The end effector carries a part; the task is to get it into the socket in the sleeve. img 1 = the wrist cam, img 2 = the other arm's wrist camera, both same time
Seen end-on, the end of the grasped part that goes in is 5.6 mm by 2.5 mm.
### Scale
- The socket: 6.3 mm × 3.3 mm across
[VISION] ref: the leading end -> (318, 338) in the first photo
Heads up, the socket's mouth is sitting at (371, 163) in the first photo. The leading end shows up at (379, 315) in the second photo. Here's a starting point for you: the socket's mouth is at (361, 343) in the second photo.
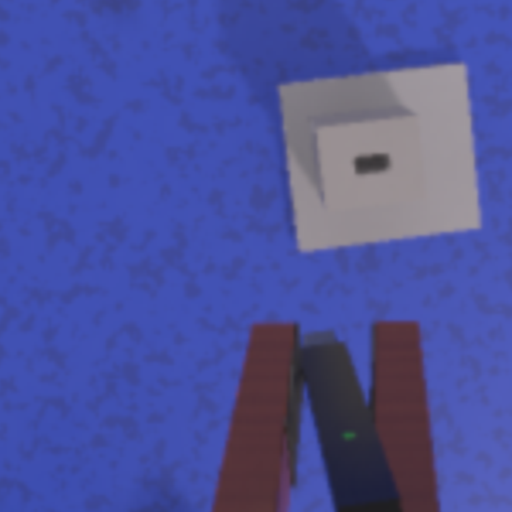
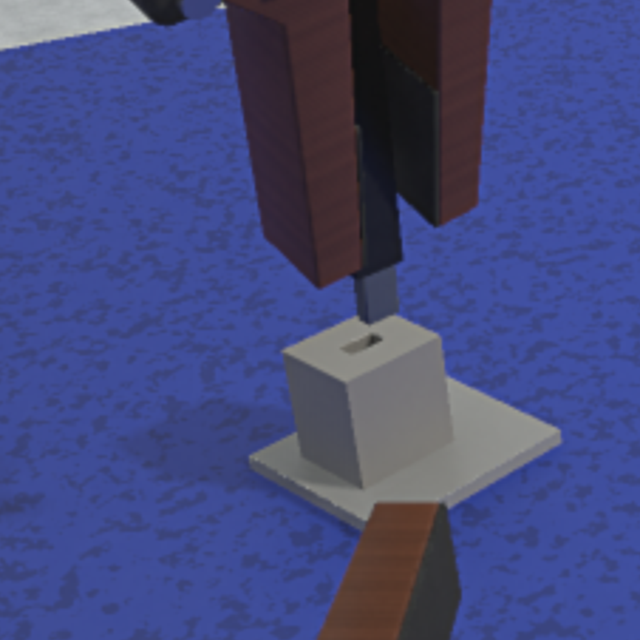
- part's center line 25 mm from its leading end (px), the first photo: (333, 391)
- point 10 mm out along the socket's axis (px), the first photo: (378, 172)
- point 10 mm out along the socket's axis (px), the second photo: (352, 285)
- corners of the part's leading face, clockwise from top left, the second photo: (356, 319), (389, 305), (401, 311), (368, 326)
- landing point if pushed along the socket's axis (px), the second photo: (396, 434)
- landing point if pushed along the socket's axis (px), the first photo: (311, 308)
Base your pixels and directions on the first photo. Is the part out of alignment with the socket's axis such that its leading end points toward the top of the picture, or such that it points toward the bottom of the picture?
up
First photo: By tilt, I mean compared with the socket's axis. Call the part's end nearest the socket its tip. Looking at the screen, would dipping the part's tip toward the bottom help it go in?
Yes
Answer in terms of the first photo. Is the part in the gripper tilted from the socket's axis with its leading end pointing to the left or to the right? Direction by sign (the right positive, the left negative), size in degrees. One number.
-1
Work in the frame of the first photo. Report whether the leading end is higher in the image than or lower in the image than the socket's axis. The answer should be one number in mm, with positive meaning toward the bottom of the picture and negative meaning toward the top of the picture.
26.5
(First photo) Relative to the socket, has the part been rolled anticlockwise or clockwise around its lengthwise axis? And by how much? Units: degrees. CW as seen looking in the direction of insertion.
0°
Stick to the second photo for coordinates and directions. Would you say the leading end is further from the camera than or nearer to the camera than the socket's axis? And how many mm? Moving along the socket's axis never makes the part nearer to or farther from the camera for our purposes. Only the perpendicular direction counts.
28.7 mm nearer
